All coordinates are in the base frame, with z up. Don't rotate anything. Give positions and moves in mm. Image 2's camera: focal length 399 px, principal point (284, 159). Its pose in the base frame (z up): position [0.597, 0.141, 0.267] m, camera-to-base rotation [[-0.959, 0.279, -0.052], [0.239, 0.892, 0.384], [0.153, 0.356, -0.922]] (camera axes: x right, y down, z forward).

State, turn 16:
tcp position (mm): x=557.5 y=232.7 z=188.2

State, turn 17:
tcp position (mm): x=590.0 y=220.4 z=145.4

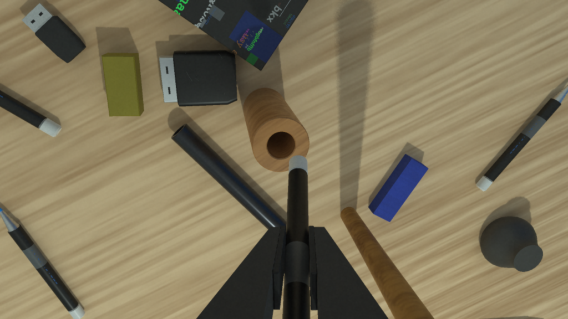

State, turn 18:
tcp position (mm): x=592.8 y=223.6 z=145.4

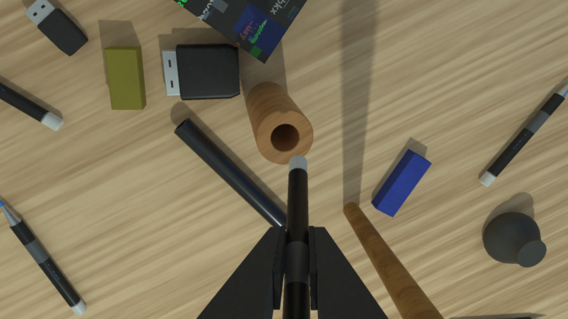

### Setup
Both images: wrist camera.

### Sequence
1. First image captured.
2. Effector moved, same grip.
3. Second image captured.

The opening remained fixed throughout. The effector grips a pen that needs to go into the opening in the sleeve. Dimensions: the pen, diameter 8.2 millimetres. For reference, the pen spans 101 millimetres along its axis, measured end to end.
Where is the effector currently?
x=592.8 y=223.6 z=145.4
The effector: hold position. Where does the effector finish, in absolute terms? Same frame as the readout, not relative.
x=592.8 y=223.6 z=145.4
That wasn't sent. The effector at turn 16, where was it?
x=557.5 y=232.7 z=188.2
